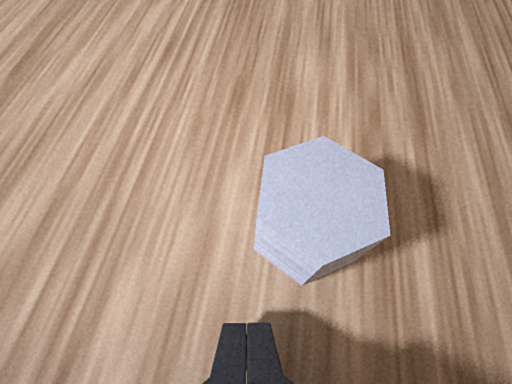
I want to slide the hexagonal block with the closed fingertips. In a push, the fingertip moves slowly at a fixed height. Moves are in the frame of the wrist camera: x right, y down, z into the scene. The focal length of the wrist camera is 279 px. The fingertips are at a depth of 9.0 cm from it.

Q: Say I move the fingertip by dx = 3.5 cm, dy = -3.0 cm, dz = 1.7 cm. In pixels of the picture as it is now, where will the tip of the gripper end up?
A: (340, 239)

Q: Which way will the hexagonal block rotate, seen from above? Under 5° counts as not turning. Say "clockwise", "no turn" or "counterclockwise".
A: counterclockwise
